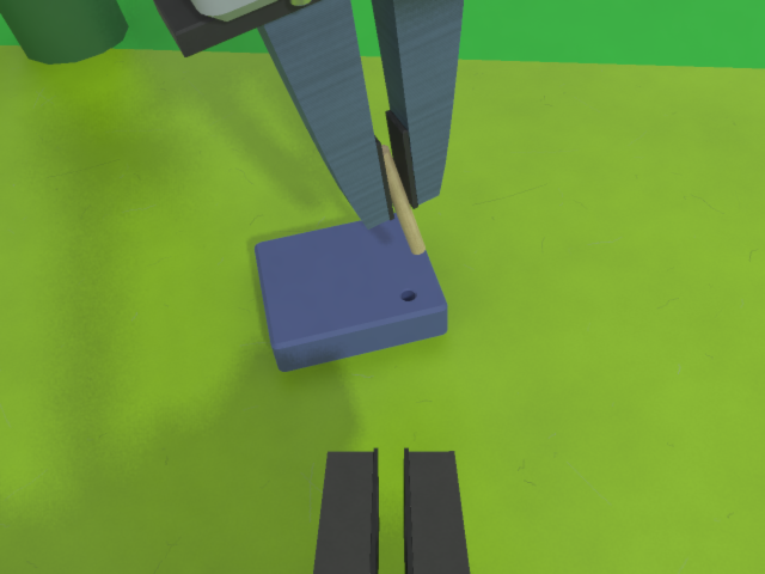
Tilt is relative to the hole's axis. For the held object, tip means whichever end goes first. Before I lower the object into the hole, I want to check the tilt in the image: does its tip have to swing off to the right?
No

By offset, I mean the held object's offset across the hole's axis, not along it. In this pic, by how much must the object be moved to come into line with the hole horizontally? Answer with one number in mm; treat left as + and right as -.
+4.3 mm

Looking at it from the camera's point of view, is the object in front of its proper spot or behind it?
behind

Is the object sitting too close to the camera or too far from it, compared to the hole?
Too far

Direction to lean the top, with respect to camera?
Away from the camera.

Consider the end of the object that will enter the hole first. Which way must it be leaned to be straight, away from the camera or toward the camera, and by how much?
Toward the camera, 2°
